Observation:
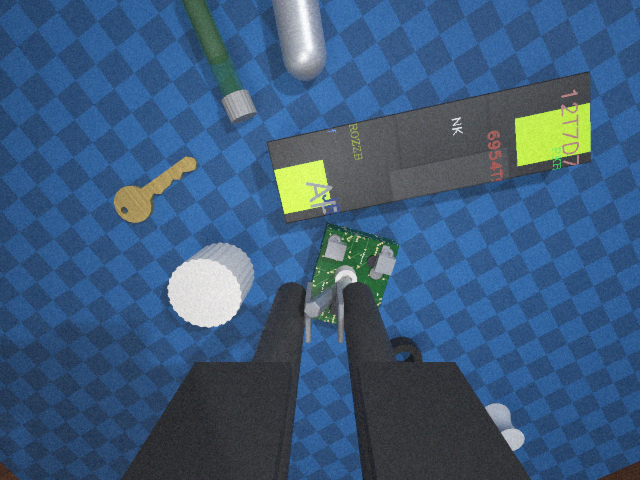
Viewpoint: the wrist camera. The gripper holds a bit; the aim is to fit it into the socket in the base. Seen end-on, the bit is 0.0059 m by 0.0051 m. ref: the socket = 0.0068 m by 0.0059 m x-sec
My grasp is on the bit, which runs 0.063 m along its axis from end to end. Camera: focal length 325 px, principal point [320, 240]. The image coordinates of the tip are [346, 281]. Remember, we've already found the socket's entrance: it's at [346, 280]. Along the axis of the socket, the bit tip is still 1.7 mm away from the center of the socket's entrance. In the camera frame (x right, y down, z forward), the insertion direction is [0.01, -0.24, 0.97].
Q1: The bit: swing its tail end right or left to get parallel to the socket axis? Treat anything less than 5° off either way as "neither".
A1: right
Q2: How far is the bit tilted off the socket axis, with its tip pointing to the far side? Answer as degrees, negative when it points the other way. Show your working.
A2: Tip at [346, 281]
50 mm back along its center line: [321, 301]
If it were straight, that would be at [355, 331]
The difference has a component of 31.7 px to the near side
At about 2.49 px/mm, that's 31.7 / 2.49 = 12.7 mm
Its tail end leans asin(12.7 / 50) = 15° that way, so its tip points to the far side
Final answer: 15
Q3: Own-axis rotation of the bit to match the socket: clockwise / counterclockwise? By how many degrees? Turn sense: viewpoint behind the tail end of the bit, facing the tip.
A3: clockwise, 1°
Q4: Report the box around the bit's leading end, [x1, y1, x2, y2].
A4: [341, 276, 351, 287]
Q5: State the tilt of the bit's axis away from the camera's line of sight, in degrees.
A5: 13°
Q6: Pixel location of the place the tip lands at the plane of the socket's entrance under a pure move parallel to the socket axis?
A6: [346, 280]
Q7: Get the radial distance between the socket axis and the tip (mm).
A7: 0.1 mm
